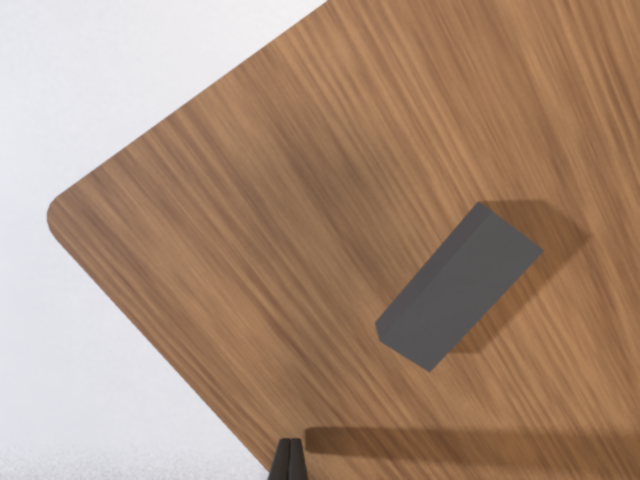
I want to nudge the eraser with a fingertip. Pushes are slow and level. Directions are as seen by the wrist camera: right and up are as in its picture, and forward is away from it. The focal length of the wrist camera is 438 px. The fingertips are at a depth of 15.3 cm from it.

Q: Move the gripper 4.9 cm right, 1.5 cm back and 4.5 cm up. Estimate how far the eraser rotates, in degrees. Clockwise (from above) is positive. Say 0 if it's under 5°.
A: -15
